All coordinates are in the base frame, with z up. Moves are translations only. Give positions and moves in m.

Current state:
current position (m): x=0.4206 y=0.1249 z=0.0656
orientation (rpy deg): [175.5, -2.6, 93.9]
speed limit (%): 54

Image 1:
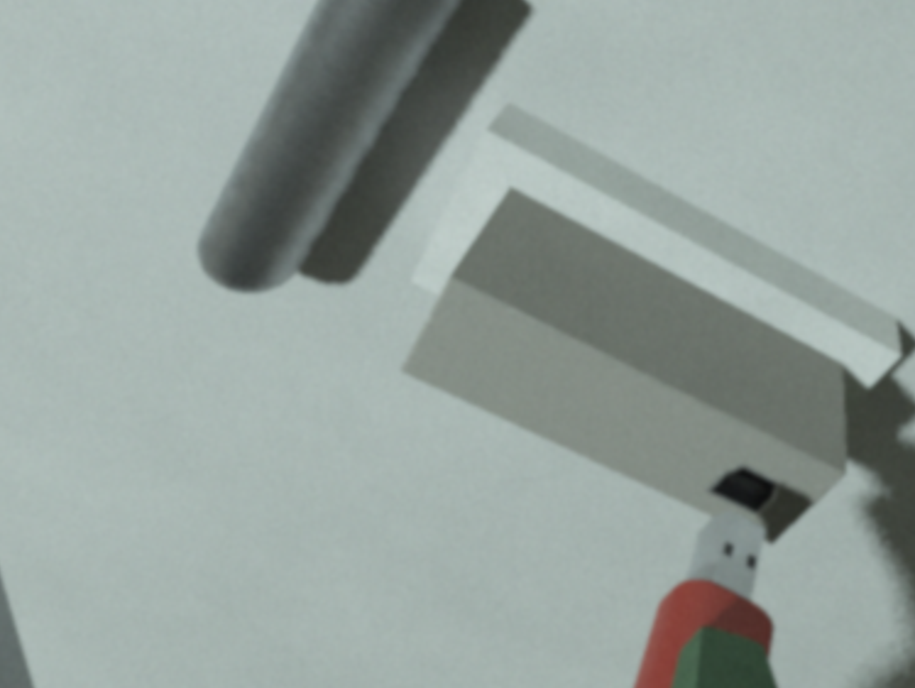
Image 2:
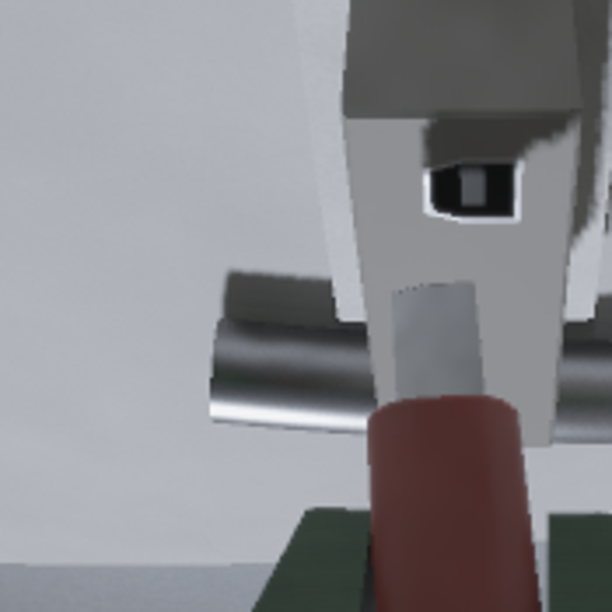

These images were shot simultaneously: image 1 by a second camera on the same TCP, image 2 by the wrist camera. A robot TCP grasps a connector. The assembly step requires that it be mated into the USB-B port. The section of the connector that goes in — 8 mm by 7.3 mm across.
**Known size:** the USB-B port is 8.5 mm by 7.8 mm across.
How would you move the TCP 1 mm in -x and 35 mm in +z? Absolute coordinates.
x=0.4196 y=0.1249 z=0.1006
